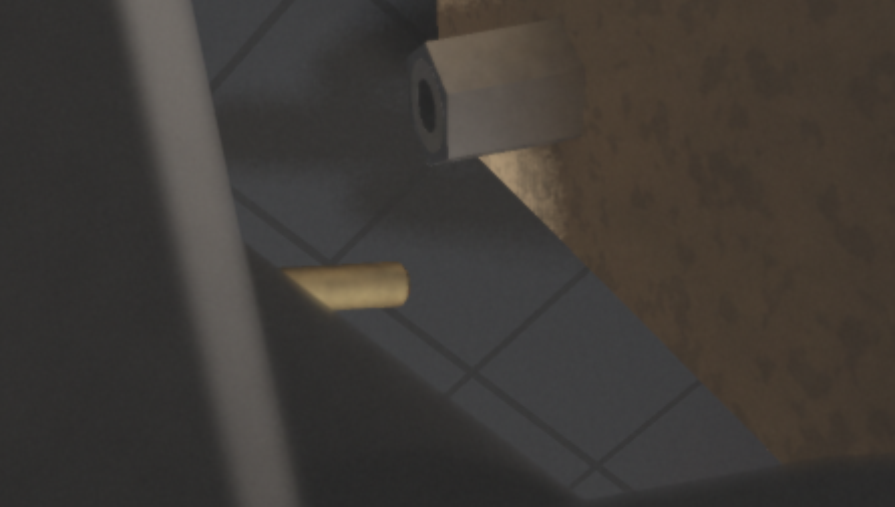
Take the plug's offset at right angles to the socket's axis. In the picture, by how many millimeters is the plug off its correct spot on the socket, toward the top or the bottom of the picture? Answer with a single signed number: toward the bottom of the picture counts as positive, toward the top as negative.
+14.2 mm
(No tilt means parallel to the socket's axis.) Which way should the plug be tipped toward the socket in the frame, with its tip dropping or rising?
rising
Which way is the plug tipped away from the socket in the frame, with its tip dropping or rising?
dropping
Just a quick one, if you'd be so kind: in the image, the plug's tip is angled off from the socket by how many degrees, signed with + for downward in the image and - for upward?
+7°
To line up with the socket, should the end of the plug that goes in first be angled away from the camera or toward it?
toward
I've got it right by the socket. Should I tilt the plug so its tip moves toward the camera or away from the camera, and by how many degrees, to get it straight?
Tip toward the camera, 12°
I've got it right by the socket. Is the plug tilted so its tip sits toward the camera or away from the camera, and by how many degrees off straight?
Tip away from the camera, 12°
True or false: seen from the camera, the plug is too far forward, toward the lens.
False
